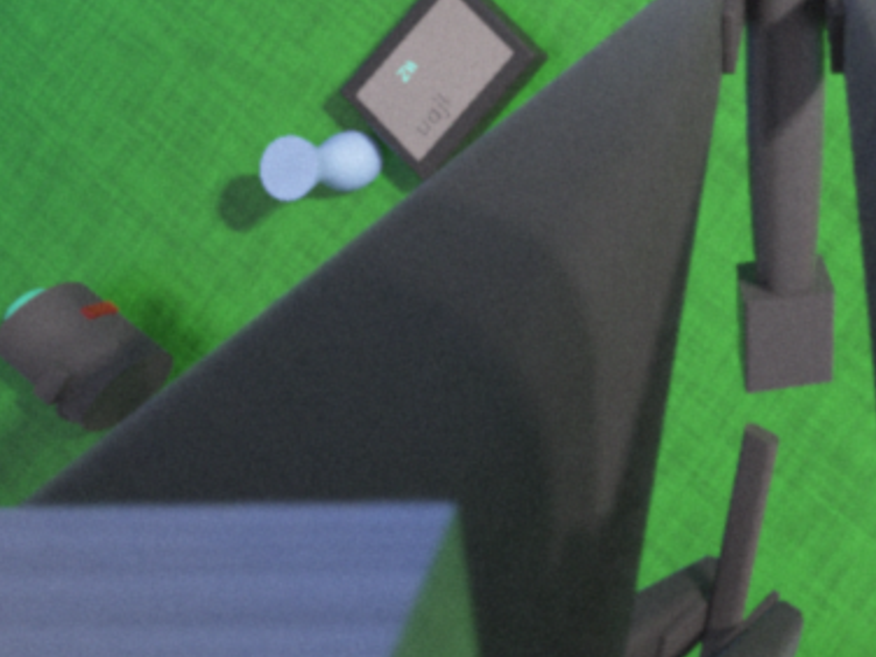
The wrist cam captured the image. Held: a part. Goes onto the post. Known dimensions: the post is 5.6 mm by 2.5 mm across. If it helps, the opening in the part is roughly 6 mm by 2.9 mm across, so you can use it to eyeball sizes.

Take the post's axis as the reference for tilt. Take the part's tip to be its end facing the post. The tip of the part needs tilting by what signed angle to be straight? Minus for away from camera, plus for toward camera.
+10°
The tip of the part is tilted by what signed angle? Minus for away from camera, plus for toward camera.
-10°
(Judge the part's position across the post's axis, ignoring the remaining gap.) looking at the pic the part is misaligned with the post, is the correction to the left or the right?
to the left
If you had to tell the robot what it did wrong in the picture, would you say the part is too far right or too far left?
I'd say it's too far right.
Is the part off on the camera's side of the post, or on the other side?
the other side
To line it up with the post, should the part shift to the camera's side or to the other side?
the camera's side
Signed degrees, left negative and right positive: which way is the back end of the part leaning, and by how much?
-9°
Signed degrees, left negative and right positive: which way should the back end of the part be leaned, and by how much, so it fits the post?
+9°
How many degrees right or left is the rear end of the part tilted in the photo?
9° left.
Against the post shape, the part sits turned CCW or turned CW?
CCW
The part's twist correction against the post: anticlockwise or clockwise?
The twist correction is clockwise.
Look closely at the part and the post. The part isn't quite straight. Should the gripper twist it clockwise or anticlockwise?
clockwise
